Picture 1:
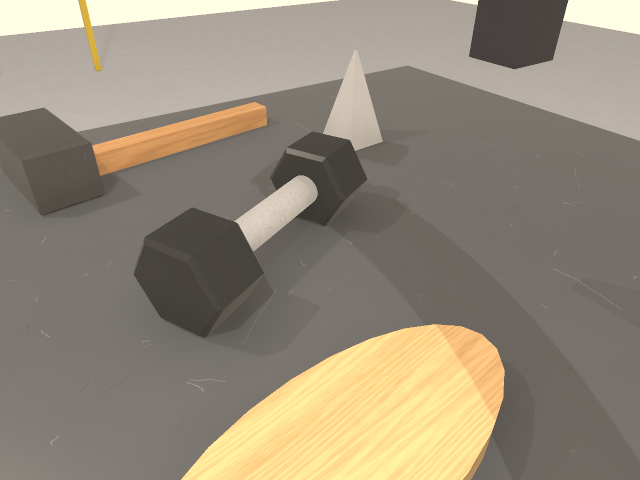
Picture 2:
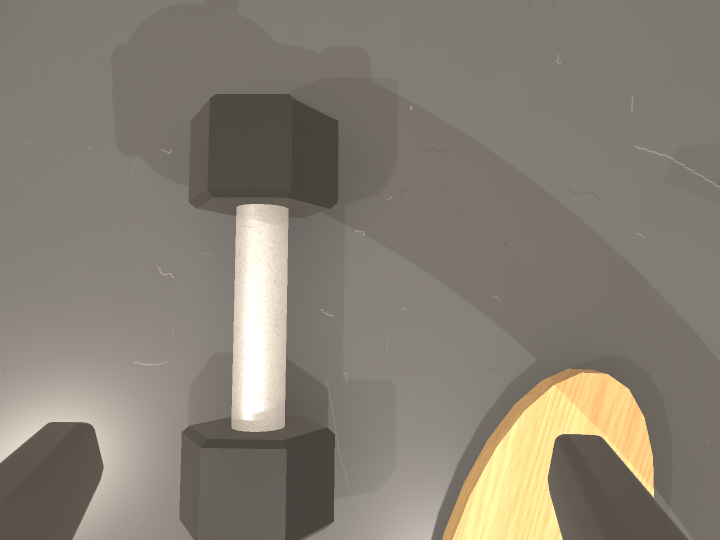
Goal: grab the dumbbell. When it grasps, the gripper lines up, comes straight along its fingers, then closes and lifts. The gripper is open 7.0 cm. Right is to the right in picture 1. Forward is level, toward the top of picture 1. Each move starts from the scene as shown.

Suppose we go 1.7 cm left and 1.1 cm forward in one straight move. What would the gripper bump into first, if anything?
Nothing

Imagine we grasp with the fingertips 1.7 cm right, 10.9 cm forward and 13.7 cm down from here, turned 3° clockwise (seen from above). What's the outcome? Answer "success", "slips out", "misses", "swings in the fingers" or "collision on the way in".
misses

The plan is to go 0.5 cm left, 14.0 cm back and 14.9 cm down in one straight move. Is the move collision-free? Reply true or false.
true
